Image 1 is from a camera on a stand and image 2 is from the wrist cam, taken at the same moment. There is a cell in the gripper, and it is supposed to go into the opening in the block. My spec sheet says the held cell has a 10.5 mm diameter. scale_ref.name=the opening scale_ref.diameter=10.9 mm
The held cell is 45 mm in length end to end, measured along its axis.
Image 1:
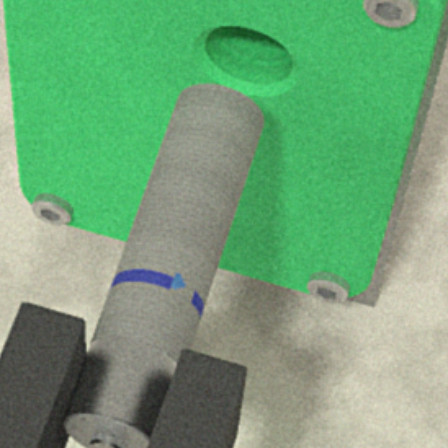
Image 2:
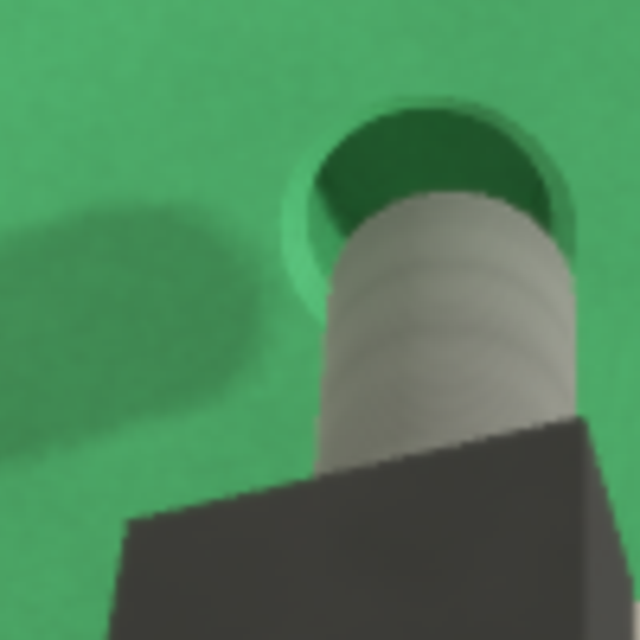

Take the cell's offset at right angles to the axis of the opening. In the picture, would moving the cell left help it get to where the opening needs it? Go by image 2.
Yes
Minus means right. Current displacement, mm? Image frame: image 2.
-1.1 mm
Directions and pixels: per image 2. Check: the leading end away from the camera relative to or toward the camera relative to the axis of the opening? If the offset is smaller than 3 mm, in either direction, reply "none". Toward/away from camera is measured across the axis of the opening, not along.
none
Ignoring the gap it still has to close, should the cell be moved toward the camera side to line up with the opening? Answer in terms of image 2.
No
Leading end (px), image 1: [221, 109]
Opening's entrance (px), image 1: [246, 62]
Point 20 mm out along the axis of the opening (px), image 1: [197, 197]
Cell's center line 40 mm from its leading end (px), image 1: [120, 406]
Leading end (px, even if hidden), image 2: [451, 300]
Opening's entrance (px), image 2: [428, 233]
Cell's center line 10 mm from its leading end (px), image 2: [448, 414]
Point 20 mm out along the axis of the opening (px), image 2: [415, 450]
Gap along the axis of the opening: 8.4 mm
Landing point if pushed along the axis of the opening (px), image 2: [455, 214]
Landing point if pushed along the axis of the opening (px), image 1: [241, 53]
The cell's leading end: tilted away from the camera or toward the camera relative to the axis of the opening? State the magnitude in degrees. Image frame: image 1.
Away, 0.4 degrees
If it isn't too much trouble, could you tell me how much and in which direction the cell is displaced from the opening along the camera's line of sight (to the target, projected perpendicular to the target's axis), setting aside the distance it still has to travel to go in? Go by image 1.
1.3 mm toward the camera
